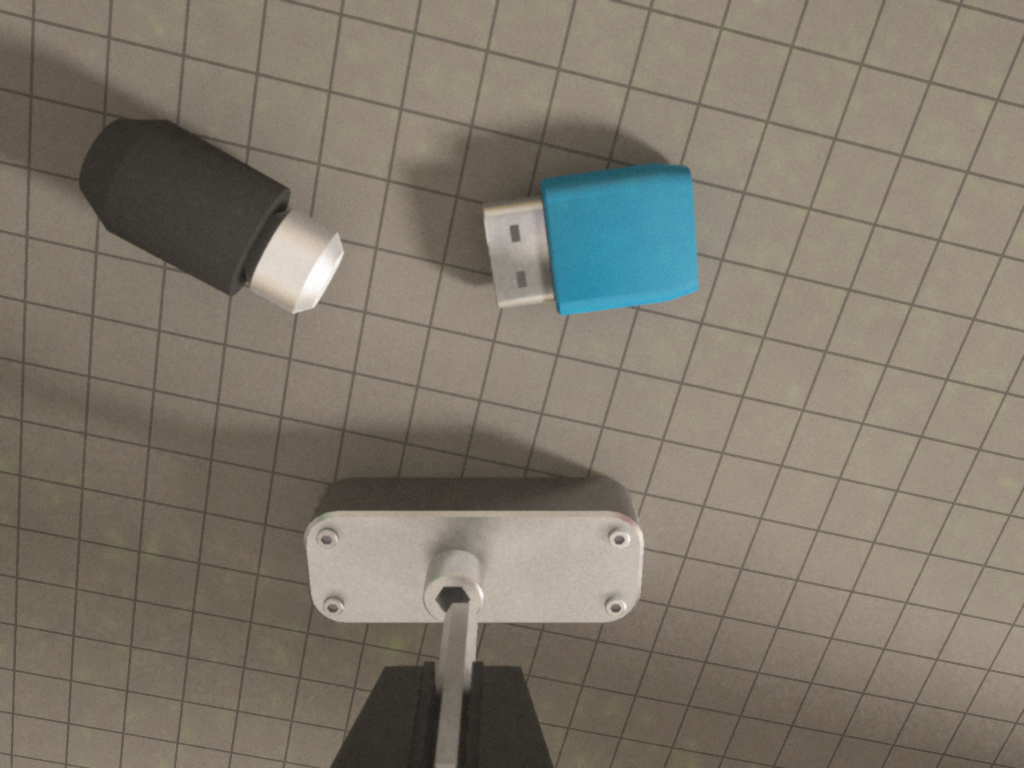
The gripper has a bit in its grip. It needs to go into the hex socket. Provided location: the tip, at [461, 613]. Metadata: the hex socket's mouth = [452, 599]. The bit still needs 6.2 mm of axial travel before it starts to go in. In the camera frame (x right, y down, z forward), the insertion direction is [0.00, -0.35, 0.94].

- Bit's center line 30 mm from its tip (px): [450, 728]
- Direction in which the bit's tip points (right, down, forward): [0.00, -0.35, 0.94]
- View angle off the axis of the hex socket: 35.4°
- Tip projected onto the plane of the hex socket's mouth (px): [463, 594]
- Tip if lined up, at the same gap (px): [450, 618]
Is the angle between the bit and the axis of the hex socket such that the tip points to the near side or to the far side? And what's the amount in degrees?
0.0°
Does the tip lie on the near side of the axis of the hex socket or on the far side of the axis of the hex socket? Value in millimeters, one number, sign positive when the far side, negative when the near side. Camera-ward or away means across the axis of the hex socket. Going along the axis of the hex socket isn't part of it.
-1
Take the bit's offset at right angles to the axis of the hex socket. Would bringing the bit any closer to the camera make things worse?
Yes
